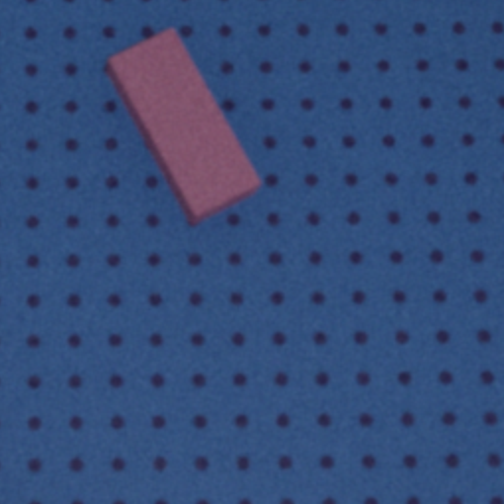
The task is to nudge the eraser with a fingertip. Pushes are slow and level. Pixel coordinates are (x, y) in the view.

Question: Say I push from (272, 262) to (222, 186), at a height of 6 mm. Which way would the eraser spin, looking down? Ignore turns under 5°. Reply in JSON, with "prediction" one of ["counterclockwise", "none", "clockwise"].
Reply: {"prediction": "none"}
